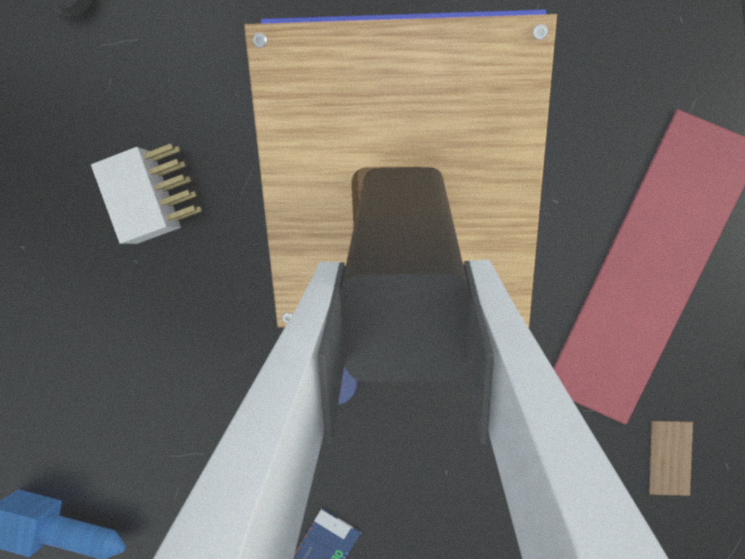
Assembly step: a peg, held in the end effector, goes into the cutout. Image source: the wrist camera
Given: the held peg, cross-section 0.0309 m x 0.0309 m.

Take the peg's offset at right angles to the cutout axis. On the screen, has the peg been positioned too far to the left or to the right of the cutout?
It has been positioned too far to the right.
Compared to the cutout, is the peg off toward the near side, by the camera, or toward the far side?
Toward the near side, 1.8 mm.
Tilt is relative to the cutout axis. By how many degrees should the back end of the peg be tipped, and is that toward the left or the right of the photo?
3°, toward the left.
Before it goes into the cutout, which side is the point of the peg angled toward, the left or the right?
It's angled toward the left.
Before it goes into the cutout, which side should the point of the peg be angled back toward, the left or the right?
It should be angled back toward the right.
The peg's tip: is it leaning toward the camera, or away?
toward
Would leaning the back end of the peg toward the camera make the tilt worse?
No
